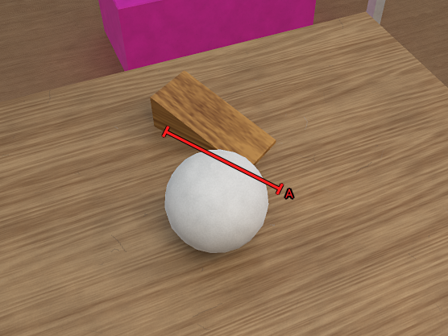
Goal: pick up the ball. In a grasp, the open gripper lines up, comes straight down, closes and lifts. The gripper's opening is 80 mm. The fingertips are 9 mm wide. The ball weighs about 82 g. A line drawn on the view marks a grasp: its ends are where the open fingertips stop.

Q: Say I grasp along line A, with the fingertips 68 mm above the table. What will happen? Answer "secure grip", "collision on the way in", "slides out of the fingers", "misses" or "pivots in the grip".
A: misses
